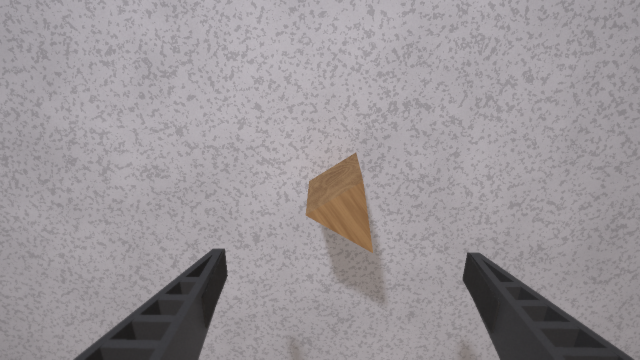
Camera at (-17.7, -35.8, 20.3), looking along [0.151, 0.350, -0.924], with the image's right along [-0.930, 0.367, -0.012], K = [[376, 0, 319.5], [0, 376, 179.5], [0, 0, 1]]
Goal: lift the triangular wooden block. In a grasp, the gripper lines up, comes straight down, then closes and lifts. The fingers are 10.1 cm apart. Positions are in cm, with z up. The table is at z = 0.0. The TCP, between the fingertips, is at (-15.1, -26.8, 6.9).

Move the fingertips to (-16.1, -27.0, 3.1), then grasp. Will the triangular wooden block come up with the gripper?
Yes.

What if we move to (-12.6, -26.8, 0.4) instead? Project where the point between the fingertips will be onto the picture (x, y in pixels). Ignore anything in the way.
(301, 212)

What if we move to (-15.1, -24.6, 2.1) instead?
(354, 245)

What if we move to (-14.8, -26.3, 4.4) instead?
(339, 243)

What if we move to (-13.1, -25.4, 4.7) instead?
(315, 272)
